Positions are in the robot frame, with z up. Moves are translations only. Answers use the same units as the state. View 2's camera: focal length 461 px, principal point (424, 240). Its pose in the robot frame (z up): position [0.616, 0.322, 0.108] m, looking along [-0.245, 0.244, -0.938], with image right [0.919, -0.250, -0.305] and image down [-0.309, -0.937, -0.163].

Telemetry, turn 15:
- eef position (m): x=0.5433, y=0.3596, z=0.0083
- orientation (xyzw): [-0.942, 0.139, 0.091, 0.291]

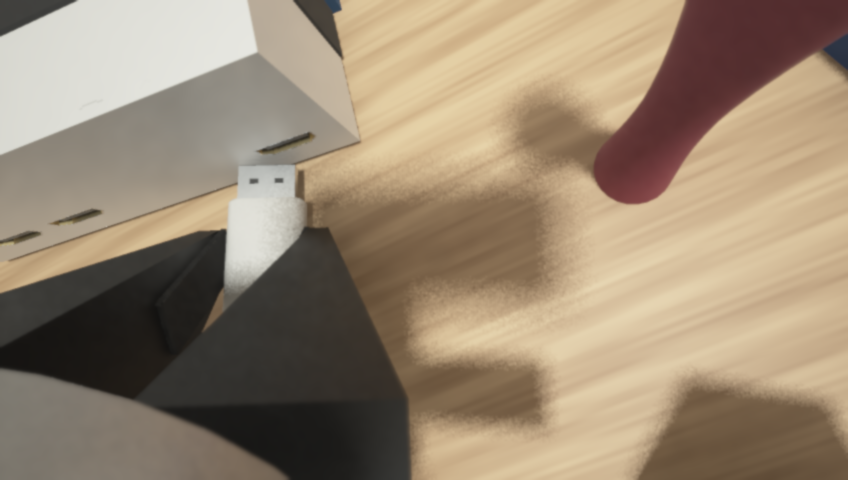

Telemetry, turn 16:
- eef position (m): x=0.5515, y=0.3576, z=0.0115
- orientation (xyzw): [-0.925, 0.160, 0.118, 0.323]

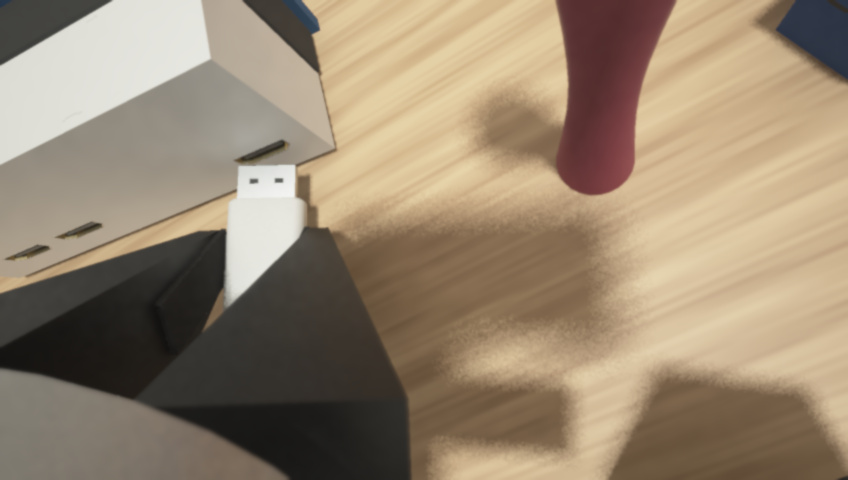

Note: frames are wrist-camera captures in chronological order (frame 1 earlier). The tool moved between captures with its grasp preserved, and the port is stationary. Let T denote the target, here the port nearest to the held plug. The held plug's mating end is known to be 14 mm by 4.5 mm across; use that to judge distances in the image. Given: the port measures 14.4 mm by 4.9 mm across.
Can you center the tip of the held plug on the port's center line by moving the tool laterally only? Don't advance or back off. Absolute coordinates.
x=0.5512, y=0.3576, z=0.0126
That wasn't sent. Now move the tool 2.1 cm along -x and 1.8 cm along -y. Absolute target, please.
x=0.5305, y=0.3396, z=0.0115
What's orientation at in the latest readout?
[-0.925, 0.160, 0.118, 0.323]
